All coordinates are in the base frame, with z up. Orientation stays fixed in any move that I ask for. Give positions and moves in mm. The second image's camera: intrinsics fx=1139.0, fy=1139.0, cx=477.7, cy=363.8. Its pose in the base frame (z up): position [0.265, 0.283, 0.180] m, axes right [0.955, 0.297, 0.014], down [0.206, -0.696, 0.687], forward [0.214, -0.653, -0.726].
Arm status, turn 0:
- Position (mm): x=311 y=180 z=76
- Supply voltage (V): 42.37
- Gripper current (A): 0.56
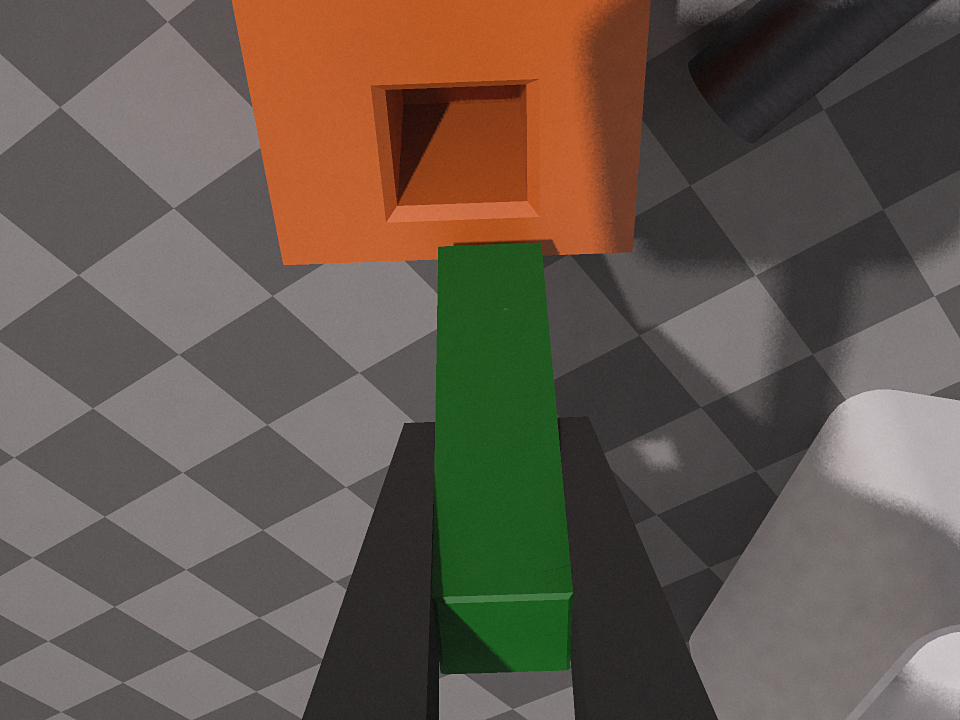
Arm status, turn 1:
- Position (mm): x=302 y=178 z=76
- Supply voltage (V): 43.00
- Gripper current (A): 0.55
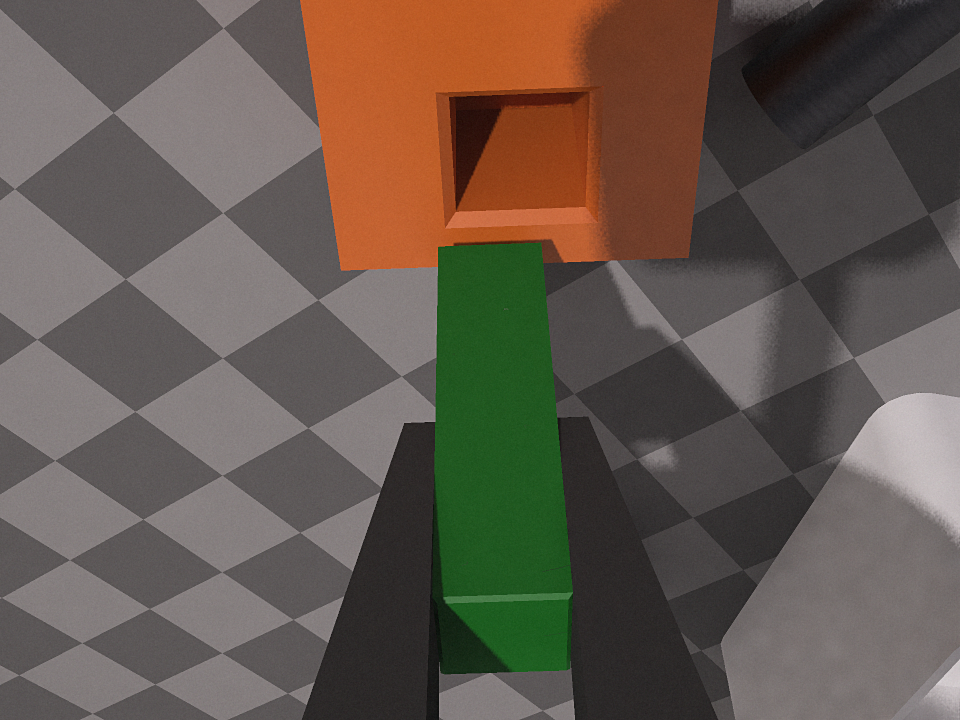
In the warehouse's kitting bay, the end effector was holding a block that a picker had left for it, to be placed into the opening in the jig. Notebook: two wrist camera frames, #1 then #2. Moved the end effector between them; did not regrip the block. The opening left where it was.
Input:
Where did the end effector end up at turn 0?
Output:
x=311 y=180 z=76
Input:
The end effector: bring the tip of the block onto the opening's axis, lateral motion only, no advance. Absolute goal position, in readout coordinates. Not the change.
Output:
x=301 y=196 z=76
